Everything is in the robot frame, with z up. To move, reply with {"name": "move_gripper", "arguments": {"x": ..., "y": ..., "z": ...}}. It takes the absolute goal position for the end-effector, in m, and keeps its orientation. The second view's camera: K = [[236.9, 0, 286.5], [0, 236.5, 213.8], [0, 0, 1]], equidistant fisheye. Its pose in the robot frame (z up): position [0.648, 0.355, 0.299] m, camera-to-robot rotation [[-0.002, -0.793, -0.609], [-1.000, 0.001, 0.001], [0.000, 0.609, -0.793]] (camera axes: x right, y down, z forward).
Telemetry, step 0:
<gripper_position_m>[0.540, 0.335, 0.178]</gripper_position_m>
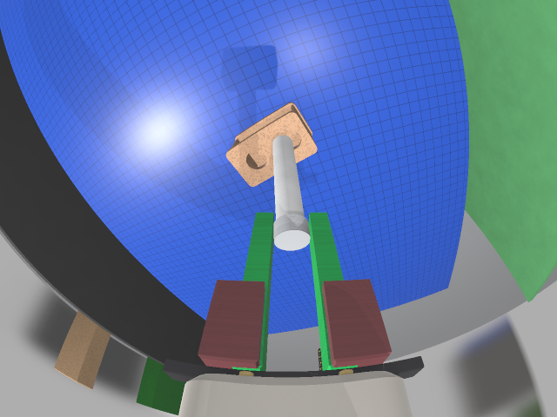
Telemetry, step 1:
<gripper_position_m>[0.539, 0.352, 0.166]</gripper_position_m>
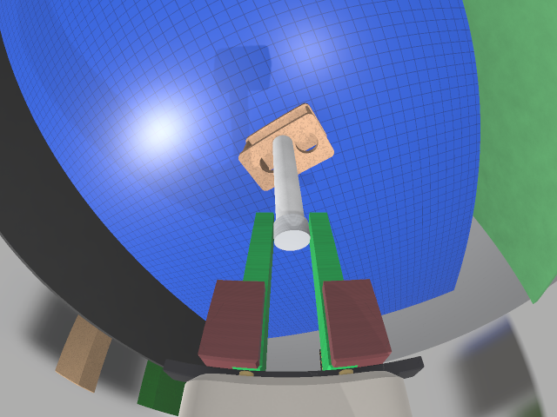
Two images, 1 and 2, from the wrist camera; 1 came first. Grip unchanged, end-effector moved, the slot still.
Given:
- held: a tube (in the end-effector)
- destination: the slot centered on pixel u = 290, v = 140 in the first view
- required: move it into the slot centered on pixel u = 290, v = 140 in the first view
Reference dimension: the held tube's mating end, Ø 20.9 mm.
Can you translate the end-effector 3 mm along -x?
{"name": "move_gripper", "arguments": {"x": 0.536, "y": 0.352, "z": 0.166}}
